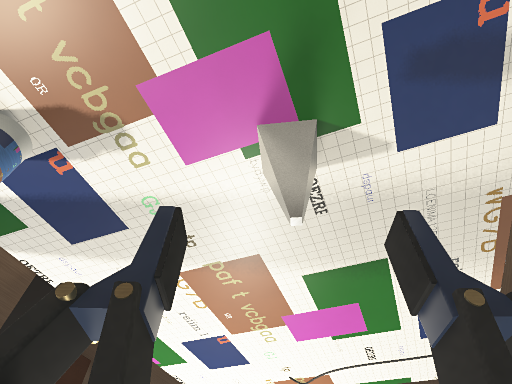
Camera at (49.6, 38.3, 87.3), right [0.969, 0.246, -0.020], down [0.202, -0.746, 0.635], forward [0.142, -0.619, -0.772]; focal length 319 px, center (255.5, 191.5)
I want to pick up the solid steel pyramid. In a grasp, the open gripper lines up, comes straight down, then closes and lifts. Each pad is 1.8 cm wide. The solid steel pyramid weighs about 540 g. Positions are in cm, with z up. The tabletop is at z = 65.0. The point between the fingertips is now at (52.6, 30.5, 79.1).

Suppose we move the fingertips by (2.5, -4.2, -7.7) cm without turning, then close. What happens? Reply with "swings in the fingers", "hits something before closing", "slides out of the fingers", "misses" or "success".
success

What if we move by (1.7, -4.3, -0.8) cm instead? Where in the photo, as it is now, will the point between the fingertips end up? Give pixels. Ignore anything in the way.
(292, 281)

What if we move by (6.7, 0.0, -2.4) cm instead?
(425, 215)

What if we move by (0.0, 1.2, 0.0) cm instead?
(297, 202)

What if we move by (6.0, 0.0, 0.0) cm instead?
(434, 254)

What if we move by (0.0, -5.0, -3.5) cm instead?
(255, 242)

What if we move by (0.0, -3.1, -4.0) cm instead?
(264, 211)

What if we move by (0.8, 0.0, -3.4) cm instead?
(299, 174)
